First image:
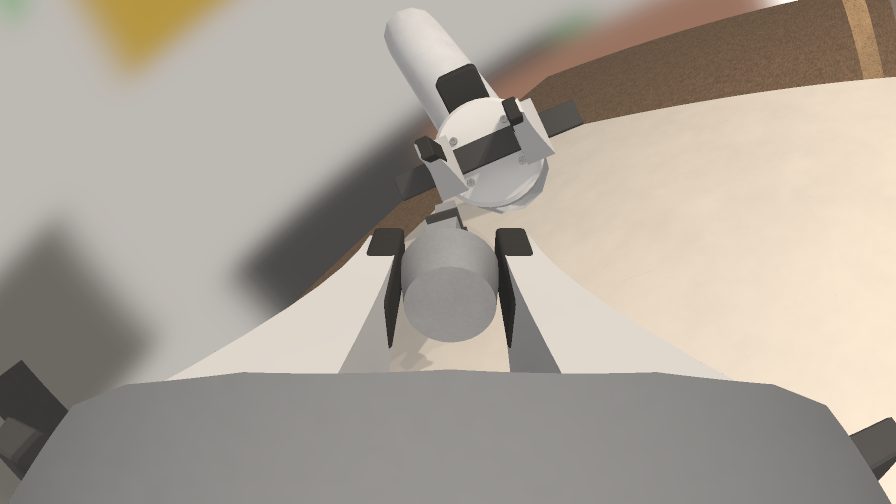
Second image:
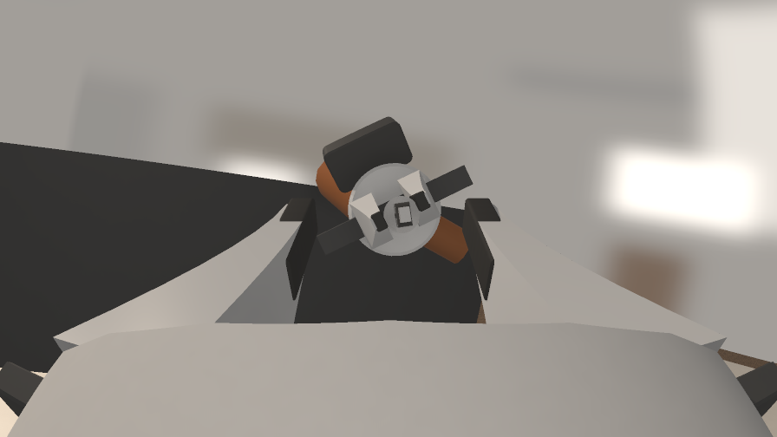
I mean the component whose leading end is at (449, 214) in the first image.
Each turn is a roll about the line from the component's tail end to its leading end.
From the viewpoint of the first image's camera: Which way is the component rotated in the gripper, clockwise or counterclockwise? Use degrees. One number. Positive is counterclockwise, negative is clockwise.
17
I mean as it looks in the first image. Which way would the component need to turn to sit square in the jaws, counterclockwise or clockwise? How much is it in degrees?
clockwise, 17°
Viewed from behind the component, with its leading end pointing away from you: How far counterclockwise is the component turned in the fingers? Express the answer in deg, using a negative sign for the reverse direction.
17
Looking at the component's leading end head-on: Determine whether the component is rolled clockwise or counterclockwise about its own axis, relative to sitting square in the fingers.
clockwise
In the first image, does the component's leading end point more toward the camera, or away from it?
away
